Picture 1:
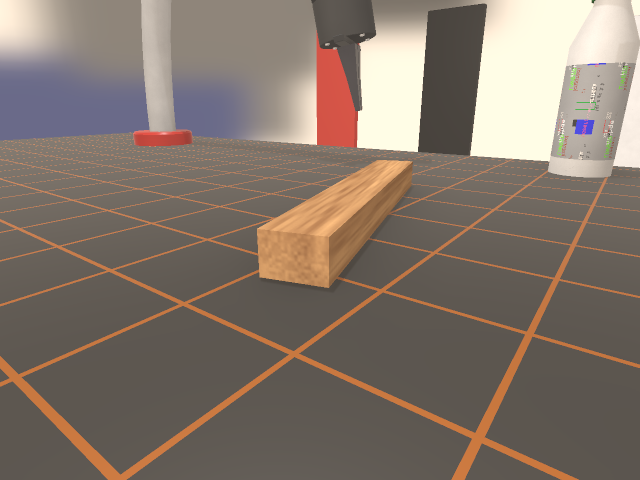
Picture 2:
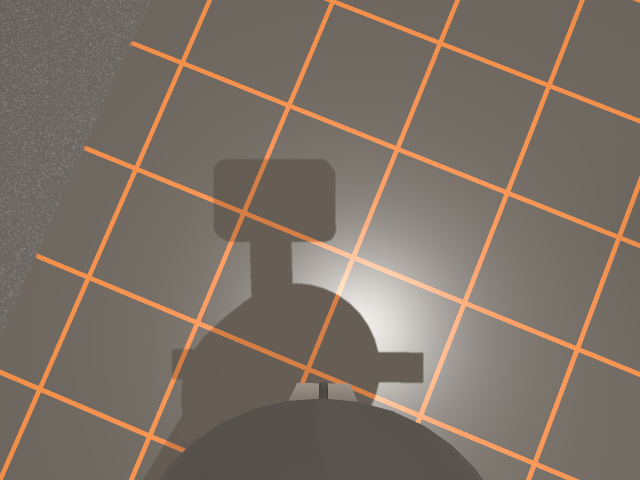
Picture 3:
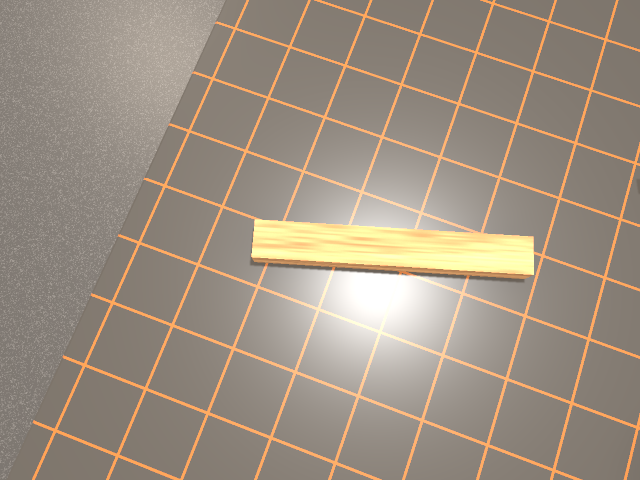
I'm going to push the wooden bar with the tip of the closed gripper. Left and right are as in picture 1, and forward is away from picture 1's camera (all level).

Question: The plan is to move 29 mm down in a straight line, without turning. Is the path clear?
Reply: Yes
